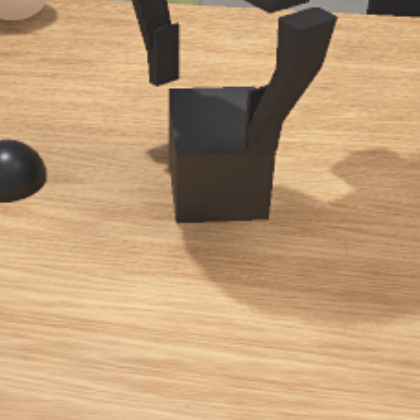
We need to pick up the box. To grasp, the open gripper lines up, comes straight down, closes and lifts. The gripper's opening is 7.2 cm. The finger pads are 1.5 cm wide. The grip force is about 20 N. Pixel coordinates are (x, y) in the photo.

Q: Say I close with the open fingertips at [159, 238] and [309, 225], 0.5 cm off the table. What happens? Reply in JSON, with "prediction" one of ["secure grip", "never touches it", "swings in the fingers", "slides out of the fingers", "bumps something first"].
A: {"prediction": "never touches it"}
